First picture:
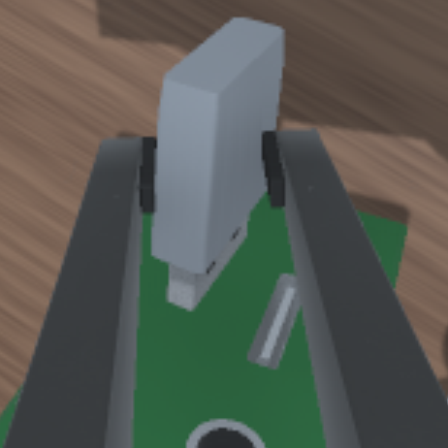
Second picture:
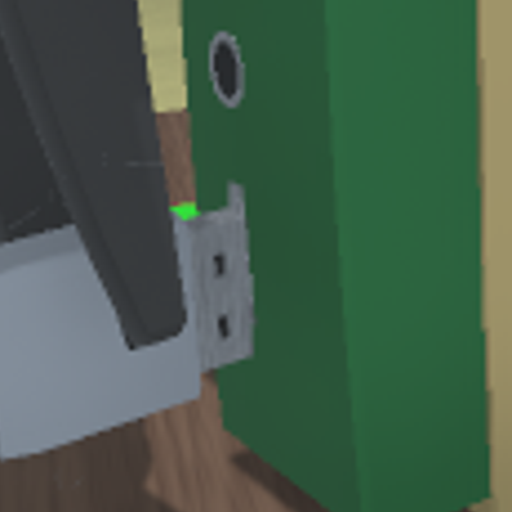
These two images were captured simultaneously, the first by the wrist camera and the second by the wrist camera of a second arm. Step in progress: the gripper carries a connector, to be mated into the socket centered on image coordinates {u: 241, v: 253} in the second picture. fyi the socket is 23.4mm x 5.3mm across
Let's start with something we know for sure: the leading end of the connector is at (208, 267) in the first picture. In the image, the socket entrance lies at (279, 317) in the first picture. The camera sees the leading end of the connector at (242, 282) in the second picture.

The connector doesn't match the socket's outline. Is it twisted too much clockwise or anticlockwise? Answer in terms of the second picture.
clockwise
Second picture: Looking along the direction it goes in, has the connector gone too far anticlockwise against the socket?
No
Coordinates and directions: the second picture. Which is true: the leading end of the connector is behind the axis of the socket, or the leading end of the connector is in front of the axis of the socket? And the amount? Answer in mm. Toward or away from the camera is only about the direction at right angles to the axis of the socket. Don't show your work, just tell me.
in front, 12.9 mm
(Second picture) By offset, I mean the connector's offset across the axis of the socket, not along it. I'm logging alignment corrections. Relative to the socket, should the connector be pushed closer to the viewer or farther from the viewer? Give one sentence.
It should be pushed farther from the viewer.
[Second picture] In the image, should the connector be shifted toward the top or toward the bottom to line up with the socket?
Toward the top
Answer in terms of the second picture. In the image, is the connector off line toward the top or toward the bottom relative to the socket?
Toward the bottom
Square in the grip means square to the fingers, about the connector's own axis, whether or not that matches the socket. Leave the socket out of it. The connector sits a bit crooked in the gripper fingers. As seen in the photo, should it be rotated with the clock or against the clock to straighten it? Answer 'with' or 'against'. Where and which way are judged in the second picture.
against
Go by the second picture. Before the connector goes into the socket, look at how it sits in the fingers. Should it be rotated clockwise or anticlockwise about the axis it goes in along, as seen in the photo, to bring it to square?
It should be rotated anticlockwise.
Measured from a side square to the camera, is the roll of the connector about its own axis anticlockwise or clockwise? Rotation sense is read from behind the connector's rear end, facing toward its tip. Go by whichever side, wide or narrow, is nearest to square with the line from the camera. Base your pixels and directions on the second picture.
clockwise
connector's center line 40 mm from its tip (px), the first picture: (226, 67)
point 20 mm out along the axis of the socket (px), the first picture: (293, 225)
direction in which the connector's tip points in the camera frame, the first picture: [-0.05, 0.92, 0.39]
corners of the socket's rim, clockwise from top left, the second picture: (227, 180), (242, 186), (255, 326), (241, 317)
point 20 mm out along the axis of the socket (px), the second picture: (128, 285)
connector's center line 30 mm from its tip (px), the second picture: (59, 337)
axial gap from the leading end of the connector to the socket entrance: 6.5 mm
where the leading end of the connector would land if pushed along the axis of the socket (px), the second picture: (280, 271)
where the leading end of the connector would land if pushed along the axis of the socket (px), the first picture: (205, 295)
